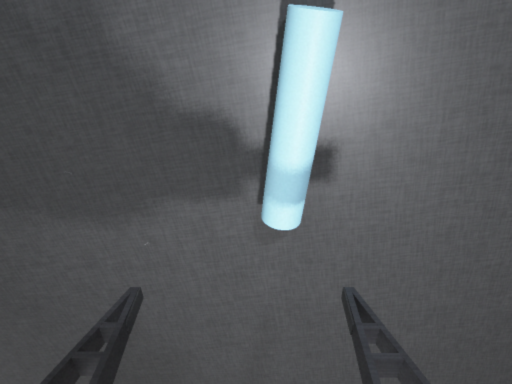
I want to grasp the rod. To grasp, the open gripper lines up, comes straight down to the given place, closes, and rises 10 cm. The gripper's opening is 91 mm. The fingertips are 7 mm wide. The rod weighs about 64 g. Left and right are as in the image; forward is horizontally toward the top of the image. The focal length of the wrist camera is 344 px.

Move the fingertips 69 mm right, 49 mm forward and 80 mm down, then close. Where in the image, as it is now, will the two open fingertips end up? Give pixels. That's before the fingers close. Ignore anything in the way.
(287, 126) and (446, 125)

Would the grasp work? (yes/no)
no

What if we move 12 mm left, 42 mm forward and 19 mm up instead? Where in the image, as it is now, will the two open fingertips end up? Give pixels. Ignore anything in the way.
(69, 251) and (333, 251)

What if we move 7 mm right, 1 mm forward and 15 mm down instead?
(164, 268) and (349, 268)

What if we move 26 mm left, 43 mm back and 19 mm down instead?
(120, 318) and (280, 318)

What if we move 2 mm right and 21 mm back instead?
(154, 322) and (341, 322)

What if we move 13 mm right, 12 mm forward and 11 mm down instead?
(172, 257) and (368, 256)

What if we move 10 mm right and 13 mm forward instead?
(159, 271) and (368, 271)

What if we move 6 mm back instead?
(144, 301) and (340, 301)
